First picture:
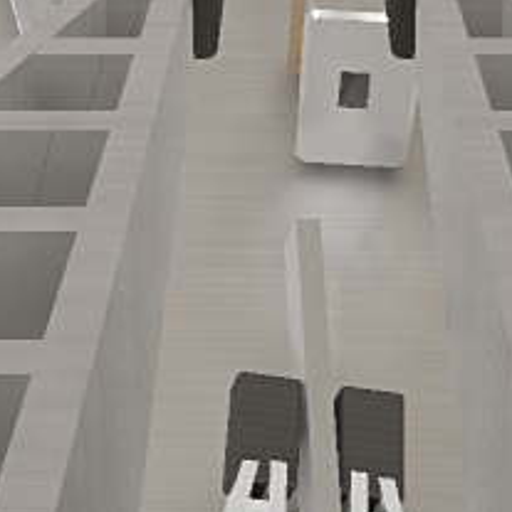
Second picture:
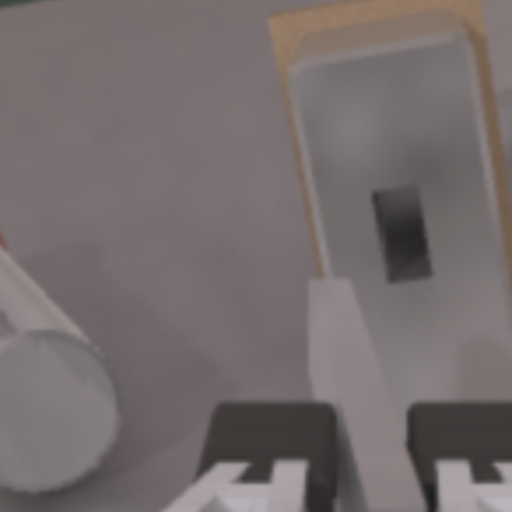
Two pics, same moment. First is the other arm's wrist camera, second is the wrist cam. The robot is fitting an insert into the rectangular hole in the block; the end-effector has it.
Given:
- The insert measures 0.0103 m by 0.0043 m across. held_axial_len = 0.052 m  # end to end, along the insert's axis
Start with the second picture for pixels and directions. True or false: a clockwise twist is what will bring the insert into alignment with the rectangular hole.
False
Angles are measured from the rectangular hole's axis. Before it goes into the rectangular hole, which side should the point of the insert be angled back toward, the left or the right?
It should be angled back toward the right.
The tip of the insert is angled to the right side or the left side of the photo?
It is angled to the left side.
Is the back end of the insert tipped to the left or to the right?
right
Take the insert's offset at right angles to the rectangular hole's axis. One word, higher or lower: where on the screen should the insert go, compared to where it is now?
higher
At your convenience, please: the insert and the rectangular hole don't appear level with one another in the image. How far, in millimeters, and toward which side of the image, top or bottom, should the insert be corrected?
Toward the top, 2 mm
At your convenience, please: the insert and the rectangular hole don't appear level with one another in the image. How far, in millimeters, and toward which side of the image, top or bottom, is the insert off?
Toward the bottom, 2 mm
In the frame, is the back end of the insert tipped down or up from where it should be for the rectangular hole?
down
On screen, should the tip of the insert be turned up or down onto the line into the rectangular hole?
down
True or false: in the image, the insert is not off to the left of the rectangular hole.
False
